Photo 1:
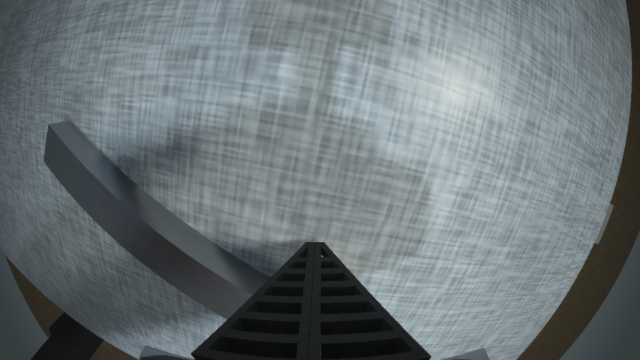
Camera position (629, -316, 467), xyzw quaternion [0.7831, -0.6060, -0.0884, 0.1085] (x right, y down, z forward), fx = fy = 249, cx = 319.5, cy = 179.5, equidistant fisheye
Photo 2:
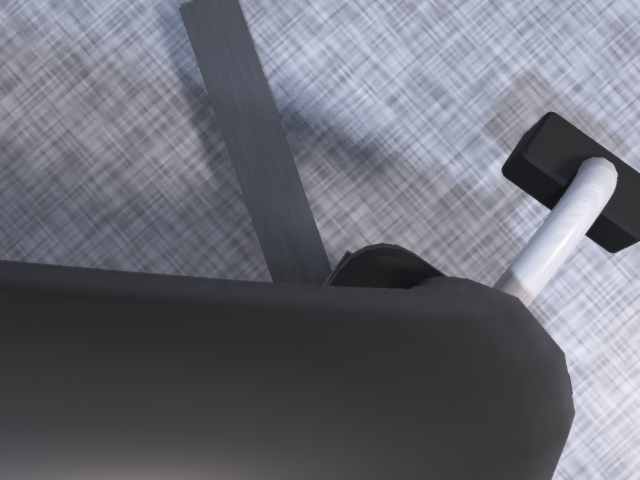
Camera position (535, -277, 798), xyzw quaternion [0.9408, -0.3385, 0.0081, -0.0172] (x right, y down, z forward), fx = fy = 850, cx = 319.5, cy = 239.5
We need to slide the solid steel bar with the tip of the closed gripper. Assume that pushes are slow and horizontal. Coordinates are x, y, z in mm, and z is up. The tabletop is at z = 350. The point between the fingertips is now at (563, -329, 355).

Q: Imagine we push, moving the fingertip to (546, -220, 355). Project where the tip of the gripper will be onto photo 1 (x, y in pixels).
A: (136, 218)

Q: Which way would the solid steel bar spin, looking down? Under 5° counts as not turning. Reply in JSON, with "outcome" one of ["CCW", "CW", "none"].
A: {"outcome": "none"}
